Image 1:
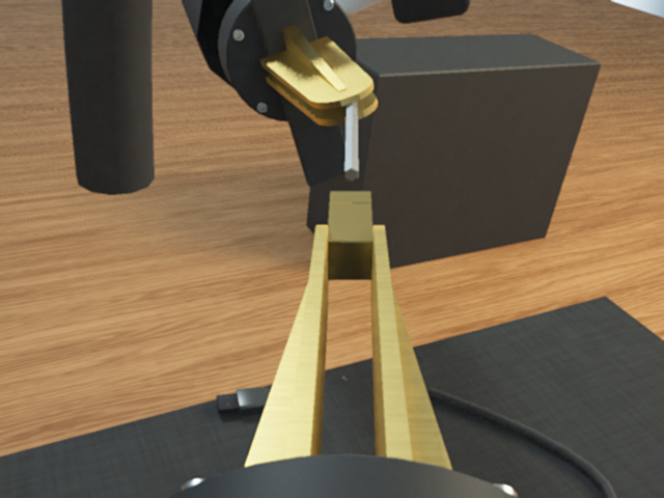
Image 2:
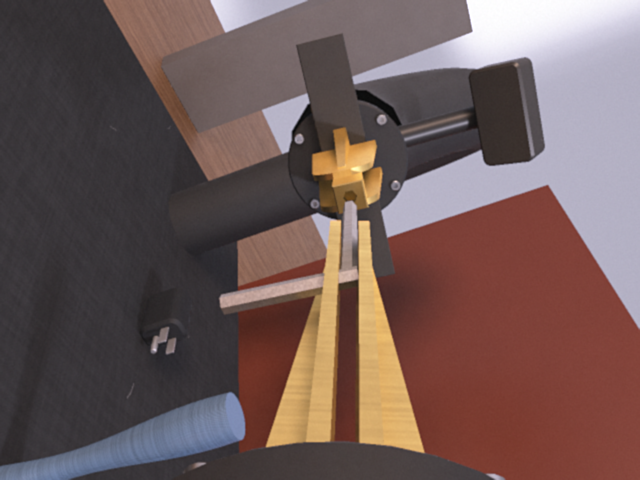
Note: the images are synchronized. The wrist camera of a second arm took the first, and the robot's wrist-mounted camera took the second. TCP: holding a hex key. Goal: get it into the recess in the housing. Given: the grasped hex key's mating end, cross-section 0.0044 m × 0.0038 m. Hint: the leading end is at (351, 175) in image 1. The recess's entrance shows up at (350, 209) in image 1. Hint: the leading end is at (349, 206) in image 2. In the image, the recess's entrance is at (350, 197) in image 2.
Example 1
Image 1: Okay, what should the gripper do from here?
It's lined up and straight, so guide it straight in.
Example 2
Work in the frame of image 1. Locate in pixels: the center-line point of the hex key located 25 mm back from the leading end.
(351, 139)
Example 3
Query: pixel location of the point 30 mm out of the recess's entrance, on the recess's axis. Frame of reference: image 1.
(350, 159)
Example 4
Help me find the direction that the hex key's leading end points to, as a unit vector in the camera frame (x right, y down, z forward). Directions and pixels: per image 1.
[-0.03, 0.55, -0.84]
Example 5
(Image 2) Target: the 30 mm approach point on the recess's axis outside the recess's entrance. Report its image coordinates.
(349, 214)
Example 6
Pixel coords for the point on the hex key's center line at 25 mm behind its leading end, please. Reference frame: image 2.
(349, 223)
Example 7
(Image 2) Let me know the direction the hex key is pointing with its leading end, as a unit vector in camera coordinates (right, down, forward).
[0.05, -0.24, 0.97]
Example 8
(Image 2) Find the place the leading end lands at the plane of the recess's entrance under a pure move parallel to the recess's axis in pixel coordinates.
(350, 196)
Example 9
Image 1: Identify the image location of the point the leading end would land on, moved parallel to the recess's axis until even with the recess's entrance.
(351, 209)
